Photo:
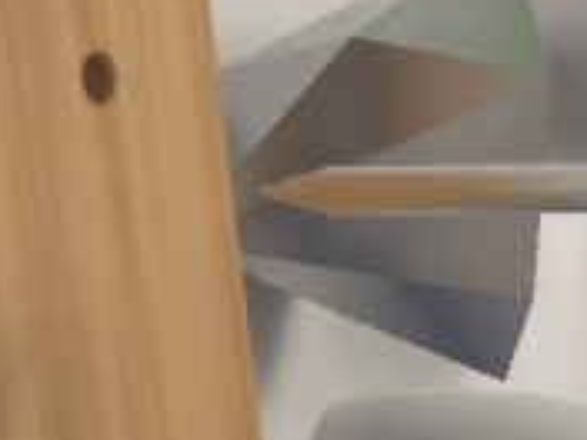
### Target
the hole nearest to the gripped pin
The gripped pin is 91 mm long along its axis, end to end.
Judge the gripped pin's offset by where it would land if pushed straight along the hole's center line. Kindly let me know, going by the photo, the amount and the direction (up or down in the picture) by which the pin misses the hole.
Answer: Down, 9.0 mm
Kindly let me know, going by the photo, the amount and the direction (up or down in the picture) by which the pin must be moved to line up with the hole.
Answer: Up, 9.0 mm
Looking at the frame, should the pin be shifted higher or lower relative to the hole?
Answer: Higher
